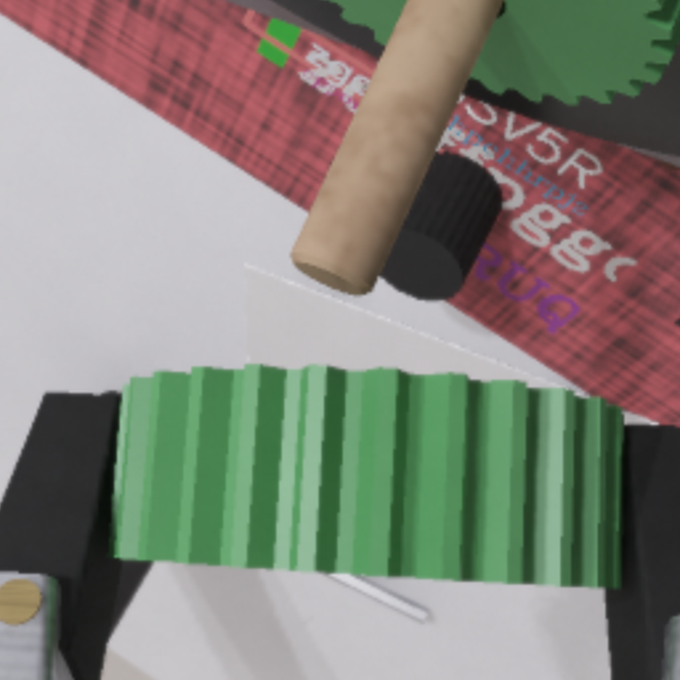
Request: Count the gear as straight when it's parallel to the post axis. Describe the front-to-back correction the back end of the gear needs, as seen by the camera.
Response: Leaning away from the camera
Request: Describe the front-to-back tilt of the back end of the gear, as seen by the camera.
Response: Leaning toward the camera
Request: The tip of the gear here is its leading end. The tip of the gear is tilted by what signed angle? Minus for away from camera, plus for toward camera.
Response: -2°
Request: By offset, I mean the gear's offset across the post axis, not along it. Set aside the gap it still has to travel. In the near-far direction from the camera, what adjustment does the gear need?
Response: Move it farther from the camera.
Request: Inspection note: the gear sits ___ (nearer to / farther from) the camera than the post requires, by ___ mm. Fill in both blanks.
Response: Nearer to, 10.1 mm
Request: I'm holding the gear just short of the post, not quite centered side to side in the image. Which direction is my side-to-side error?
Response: Rightward.
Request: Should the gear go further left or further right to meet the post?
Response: left
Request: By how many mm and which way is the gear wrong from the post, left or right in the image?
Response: 10.5 mm right
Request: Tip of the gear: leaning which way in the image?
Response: Left
